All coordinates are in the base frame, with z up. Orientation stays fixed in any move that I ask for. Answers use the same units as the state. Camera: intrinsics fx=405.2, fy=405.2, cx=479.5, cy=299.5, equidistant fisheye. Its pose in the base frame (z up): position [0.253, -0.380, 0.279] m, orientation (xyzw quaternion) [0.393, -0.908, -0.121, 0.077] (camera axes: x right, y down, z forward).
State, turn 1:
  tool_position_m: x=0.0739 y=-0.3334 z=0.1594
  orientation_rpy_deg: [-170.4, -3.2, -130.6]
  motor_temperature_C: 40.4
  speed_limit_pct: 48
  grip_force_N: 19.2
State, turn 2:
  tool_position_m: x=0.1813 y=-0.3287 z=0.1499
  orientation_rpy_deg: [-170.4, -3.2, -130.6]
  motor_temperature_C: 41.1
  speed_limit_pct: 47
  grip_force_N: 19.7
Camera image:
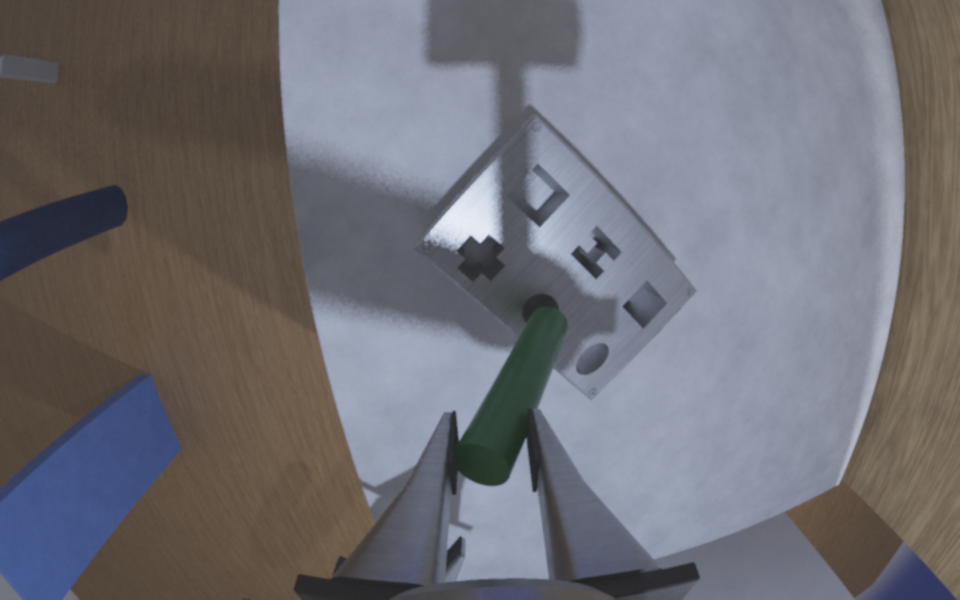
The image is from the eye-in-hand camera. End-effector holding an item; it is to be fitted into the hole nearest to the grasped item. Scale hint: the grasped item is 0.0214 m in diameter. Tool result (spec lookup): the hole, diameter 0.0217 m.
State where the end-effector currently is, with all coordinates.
x=0.1813 y=-0.3287 z=0.1499

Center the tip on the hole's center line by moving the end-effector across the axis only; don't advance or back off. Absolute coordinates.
x=0.1843 y=-0.3291 z=0.1499

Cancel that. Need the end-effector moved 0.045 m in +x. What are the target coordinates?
x=0.2263 y=-0.3287 z=0.1499

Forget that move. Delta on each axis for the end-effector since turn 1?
x=0.1074 y=0.0047 z=-0.0095
